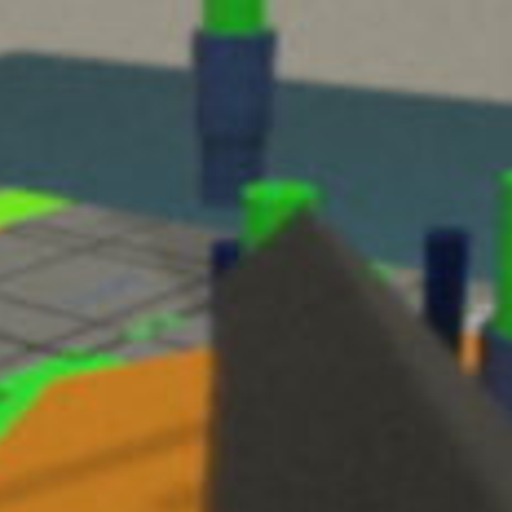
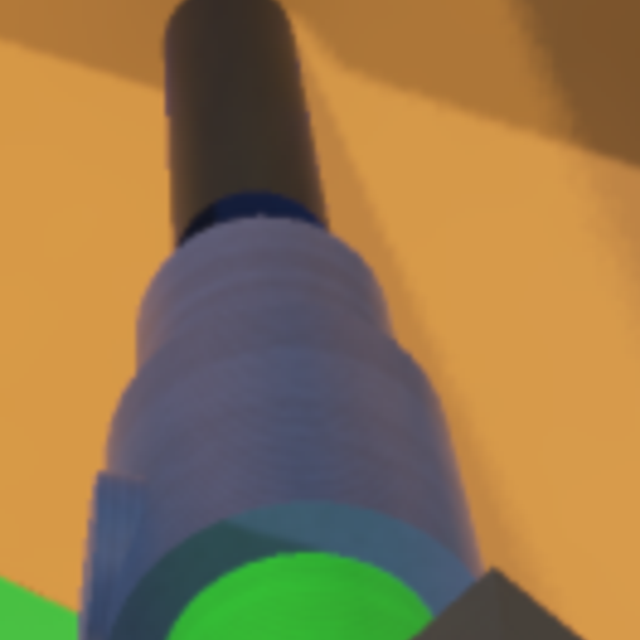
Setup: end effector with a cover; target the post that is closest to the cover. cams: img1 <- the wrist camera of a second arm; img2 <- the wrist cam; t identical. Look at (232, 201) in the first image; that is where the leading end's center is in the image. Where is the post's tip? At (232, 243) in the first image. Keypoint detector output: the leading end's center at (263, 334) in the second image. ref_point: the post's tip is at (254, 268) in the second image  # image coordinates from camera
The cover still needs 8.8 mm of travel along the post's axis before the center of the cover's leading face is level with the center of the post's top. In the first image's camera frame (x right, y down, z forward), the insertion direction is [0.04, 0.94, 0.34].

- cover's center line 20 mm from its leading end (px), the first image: (233, 103)
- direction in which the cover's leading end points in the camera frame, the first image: [0.04, 0.94, 0.34]
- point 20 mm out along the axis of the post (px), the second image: (272, 428)
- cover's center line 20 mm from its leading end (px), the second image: (284, 514)
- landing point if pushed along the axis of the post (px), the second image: (255, 268)
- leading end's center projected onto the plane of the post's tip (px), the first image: (231, 243)

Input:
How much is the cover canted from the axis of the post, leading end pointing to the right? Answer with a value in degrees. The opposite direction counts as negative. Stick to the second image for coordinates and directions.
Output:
0
